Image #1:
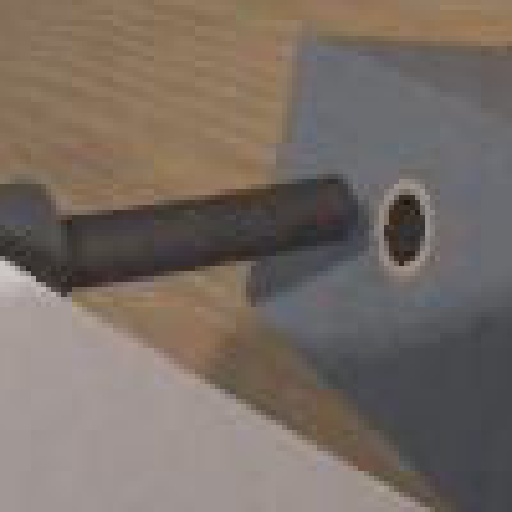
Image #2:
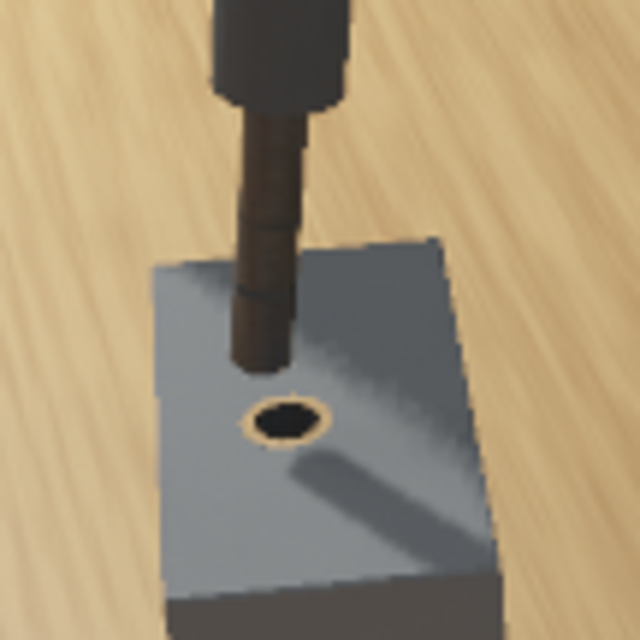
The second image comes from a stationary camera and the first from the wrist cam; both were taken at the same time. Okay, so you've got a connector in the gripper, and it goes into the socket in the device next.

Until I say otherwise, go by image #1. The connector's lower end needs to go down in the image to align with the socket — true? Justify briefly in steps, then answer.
Leading end at (345, 206), socket at (404, 228)
Gap along the axis ≈ 7.2 mm
Pushed straight in, it lands at (406, 207)
Its miss has a component of 21.5 px up in the image
Scale that way ≈ 10.6 px/mm
Offset = 21.5 / 10.6 = 2.0 mm
Final answer: Yes

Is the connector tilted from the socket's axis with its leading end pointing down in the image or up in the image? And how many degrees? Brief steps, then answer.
Leading end at (345, 206)
30 mm back along its center line: (42, 257)
If it were straight, that would be at (41, 194)
The difference has a component of 62.3 px down in the image
At about 11.87 px/mm, that's 62.3 / 11.87 = 5.2 mm
Its rear end leans asin(5.2 / 30) = 10° that way, so its leading end points up in the image
Final answer: 10° up
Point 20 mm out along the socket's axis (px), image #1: (222, 226)
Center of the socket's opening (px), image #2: (286, 421)
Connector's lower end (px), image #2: (260, 366)
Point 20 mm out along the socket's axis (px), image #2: (266, 252)
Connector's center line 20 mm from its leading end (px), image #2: (271, 184)
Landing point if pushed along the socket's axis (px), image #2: (267, 425)

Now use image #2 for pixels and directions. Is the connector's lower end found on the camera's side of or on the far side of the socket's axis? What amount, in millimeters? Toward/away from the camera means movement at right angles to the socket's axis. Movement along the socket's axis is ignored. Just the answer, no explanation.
0.4 mm to the camera's side
